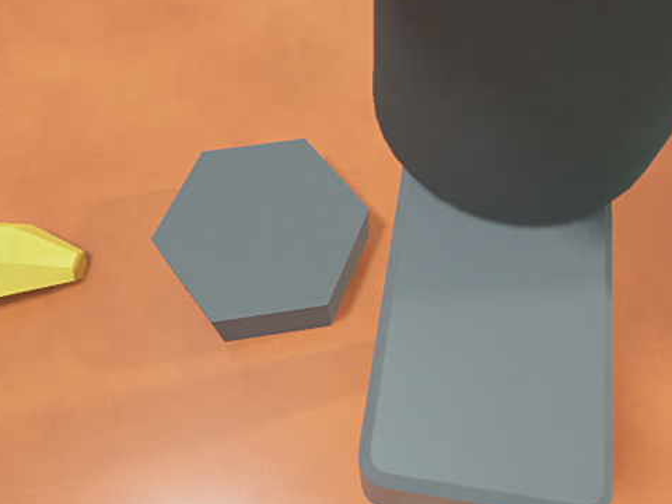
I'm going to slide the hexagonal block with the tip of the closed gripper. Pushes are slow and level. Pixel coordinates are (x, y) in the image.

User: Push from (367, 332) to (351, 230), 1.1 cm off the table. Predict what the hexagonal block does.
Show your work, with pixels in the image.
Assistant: In the image, it goes mostly up.
The center of mass is at (265, 237).
The push's line passes right of the center of mass.
Pushing up, right of the center of mass, turns it counterclockwise.
Answer: It slides, and turns counterclockwise by about 15° (seen from above).
